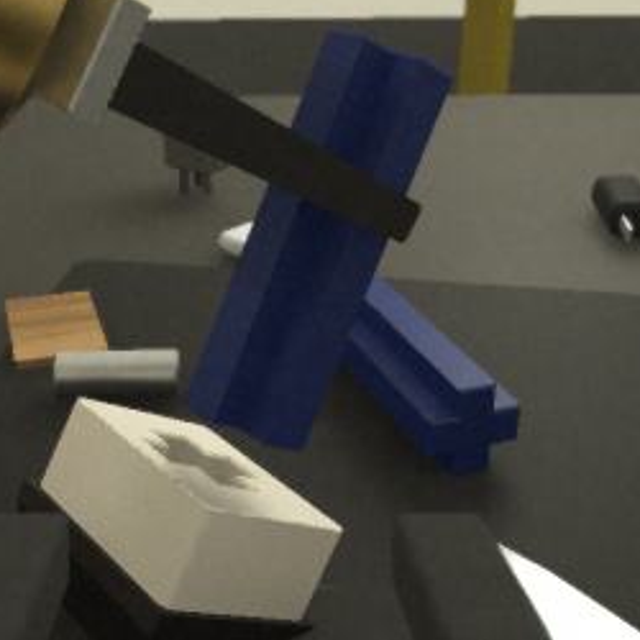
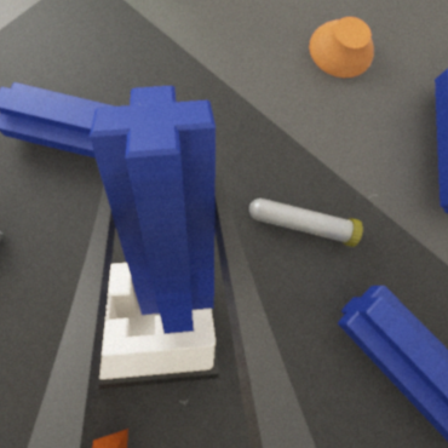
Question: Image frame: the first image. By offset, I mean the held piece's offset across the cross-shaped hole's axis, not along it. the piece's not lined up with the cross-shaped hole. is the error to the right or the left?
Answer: to the right
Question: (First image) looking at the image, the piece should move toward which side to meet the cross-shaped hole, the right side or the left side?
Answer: the left side
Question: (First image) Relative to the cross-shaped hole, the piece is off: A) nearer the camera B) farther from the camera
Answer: A
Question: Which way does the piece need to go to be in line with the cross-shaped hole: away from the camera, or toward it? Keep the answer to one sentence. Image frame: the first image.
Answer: It needs to go away from the camera.
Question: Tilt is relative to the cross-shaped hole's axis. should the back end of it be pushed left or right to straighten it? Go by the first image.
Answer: right
